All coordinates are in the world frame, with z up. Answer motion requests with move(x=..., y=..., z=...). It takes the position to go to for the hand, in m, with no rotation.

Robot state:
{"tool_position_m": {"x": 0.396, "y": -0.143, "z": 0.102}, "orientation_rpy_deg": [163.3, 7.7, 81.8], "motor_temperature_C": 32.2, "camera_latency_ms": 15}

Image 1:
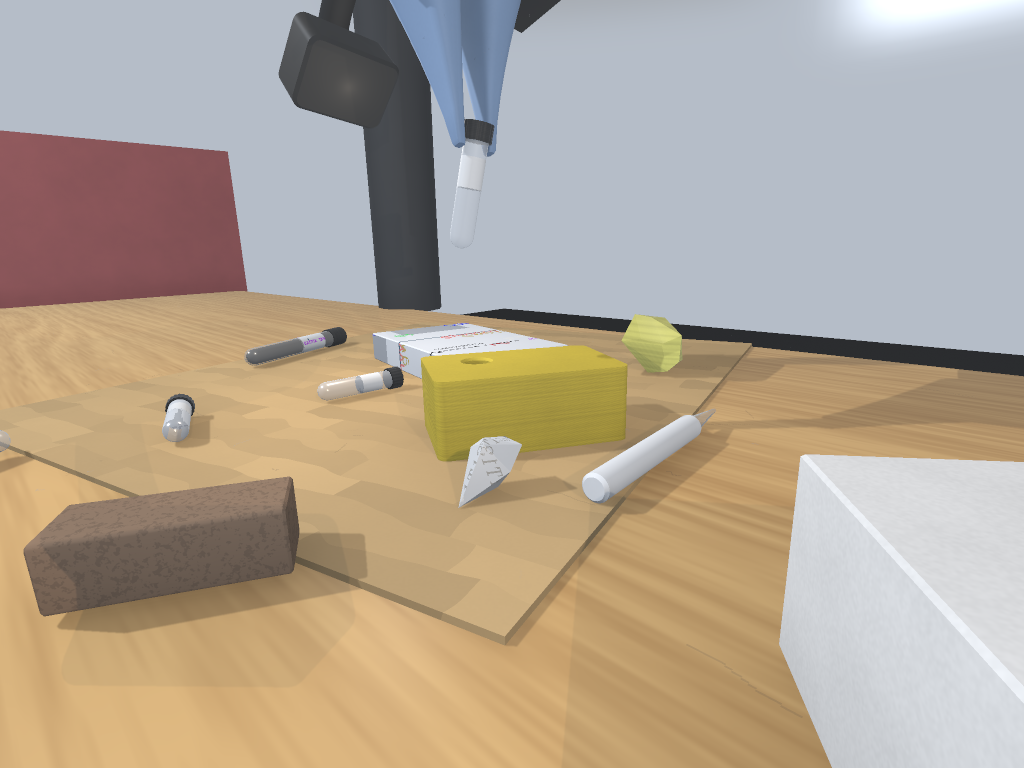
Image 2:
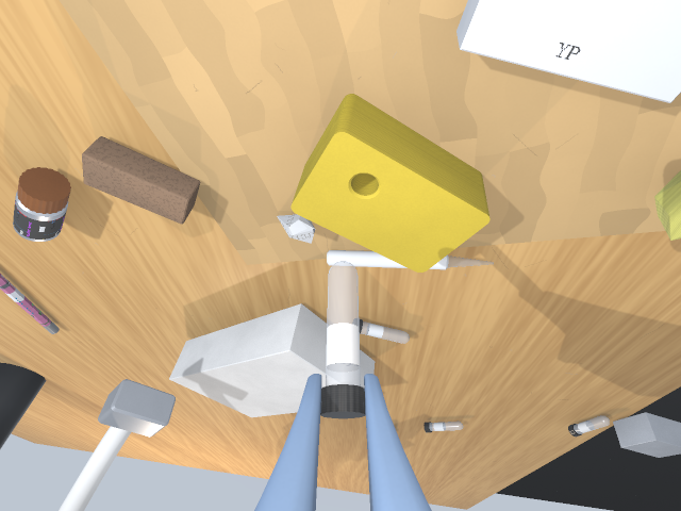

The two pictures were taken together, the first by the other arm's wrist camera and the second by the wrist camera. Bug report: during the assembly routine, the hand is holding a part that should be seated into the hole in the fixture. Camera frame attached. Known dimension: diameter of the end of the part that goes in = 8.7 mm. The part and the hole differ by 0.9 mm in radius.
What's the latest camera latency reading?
15 ms
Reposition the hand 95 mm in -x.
move(x=0.301, y=-0.143, z=0.102)
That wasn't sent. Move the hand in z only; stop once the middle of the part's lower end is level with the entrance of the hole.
move(x=0.396, y=-0.143, z=0.060)
